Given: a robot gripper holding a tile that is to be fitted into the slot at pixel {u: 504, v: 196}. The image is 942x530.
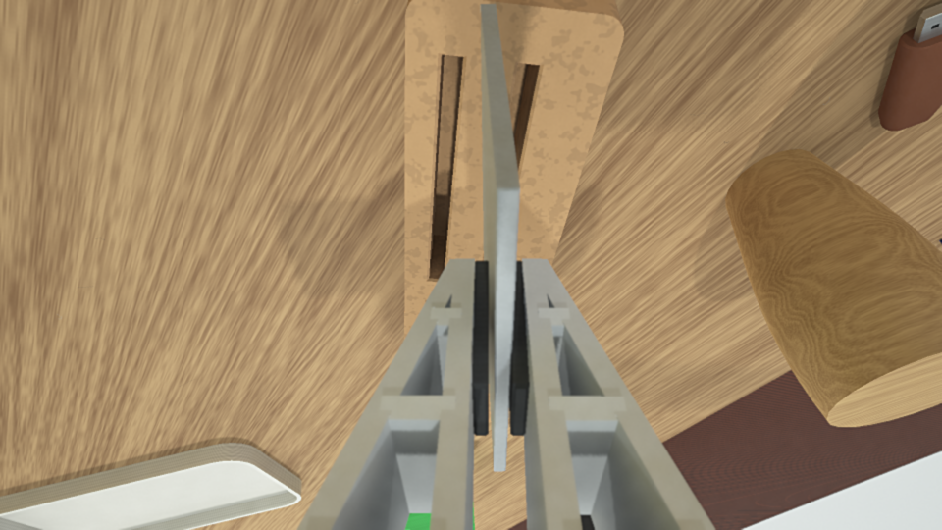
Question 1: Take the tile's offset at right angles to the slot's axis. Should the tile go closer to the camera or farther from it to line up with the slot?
Farther
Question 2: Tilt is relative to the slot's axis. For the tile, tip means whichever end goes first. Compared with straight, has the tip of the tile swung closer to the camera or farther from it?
farther
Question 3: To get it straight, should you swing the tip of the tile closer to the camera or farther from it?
closer
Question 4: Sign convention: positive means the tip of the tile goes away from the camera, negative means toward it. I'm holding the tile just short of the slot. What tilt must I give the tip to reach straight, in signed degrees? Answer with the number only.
-3
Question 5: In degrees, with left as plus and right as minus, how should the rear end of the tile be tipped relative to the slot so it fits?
+3°
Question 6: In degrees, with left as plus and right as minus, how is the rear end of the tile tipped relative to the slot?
-3°
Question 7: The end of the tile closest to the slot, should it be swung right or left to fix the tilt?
It should be swung right.
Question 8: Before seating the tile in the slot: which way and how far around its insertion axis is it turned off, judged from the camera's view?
counterclockwise 7°
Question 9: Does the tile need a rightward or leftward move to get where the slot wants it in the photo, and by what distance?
Rightward, 4 mm
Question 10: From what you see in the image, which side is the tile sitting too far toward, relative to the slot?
The left
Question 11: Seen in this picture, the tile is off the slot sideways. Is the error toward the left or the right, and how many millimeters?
Toward the left, 4 mm
